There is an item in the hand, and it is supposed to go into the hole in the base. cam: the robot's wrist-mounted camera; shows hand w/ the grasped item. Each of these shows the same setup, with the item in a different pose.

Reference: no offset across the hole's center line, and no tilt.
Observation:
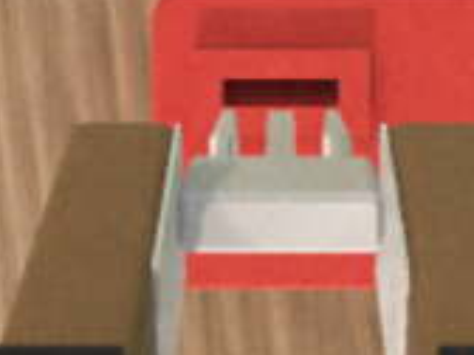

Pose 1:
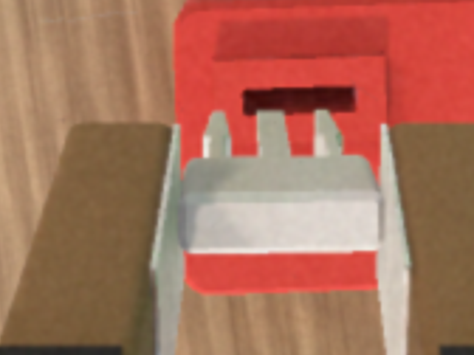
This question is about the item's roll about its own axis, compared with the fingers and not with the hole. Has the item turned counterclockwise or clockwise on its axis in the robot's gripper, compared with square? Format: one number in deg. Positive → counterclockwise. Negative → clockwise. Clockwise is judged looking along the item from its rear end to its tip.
0
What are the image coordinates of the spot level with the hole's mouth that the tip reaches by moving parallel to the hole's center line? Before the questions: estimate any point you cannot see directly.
[271, 85]

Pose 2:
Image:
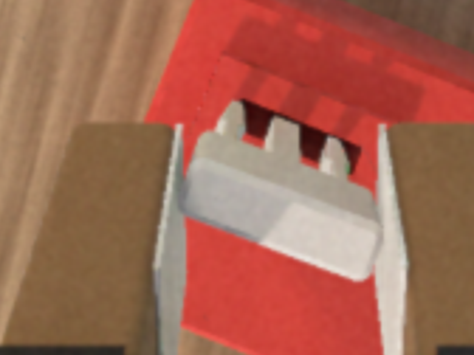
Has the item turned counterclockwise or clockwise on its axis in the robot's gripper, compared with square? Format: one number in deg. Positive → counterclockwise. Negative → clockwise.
-20
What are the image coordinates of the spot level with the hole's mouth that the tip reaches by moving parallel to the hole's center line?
[281, 132]

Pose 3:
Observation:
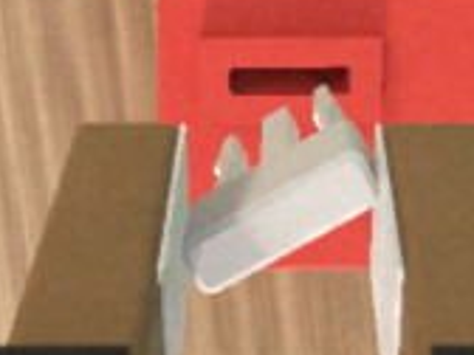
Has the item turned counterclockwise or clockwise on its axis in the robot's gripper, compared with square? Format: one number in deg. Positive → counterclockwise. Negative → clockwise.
29
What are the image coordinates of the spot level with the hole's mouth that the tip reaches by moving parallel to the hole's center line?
[279, 88]

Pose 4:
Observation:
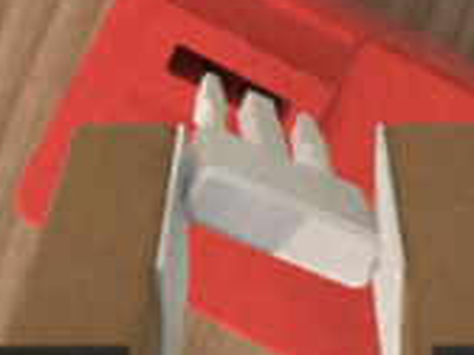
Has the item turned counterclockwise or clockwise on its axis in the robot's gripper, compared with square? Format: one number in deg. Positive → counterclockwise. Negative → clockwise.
-25
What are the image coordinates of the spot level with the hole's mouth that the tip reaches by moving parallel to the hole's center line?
[255, 99]

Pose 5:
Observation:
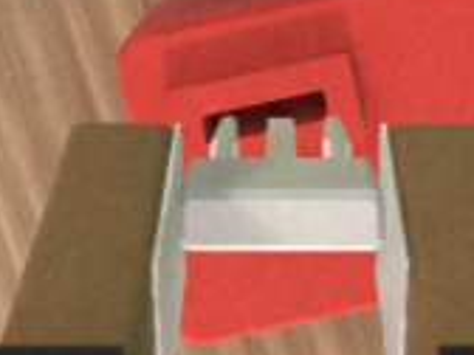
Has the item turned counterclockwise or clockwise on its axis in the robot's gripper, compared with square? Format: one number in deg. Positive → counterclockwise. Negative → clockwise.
0
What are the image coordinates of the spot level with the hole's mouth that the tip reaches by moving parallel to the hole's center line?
[280, 114]

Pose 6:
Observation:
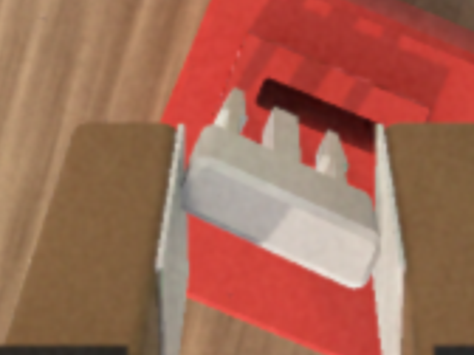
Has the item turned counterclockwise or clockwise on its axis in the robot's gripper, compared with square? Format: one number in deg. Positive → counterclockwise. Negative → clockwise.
-24
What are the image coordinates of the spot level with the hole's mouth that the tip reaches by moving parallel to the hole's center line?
[280, 120]

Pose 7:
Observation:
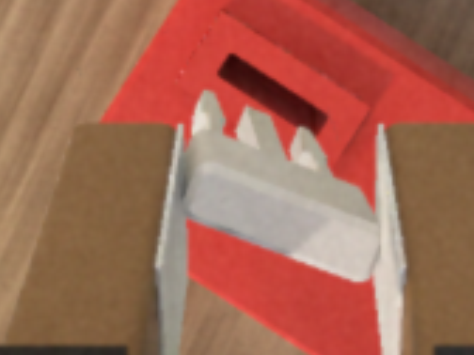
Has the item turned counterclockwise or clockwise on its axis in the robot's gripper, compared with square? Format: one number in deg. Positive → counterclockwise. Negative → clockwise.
-23
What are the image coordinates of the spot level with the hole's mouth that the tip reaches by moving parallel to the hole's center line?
[255, 91]
